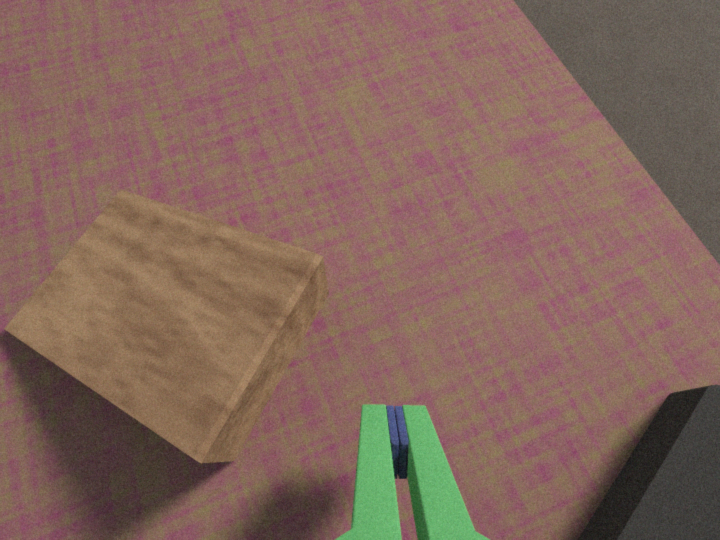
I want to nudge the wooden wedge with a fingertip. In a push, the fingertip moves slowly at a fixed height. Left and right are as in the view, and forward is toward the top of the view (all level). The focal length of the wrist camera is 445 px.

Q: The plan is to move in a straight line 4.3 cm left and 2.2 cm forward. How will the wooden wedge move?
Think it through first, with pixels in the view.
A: The push goes from [393, 421] to [235, 339].
In the view, it goes mostly left.
The center of mass is at [192, 318]. Projected to the push's height, it's at [181, 309].
The push's line passes through the center of mass.
Pushing left, through the center of mass, slides it with almost no turn.
Answer: It slides along with almost no turn.

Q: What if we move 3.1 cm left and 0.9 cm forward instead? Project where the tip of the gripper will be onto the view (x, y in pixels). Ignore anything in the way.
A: [276, 385]
